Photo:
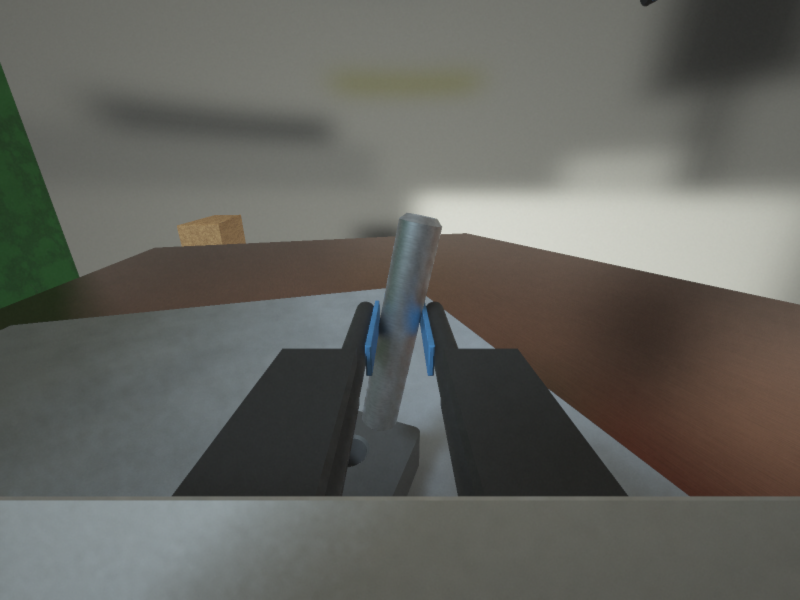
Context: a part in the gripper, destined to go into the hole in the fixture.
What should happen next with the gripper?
Swing the part's tail end 11 degrees left, pivoting on its leading end. Move the part 12.4 mm left and 7.2 mm away from the camera. Then slide it straight in.
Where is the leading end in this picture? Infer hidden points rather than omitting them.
(378, 421)
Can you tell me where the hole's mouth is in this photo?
(348, 449)
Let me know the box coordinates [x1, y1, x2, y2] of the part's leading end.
[366, 413, 390, 431]
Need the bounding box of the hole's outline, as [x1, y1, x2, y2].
[330, 436, 366, 465]
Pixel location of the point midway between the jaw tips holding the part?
(400, 312)
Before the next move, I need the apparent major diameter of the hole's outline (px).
37 px
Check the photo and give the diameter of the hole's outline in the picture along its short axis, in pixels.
28 px
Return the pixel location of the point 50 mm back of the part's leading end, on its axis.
(403, 301)
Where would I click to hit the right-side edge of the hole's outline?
(366, 447)
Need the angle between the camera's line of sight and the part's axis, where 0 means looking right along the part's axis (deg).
49 degrees
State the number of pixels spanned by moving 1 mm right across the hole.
2.4
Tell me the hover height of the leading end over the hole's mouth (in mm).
19.4 mm
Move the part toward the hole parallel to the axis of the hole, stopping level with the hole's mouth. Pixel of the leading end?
(379, 460)
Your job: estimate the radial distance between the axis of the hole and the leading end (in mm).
14.3 mm
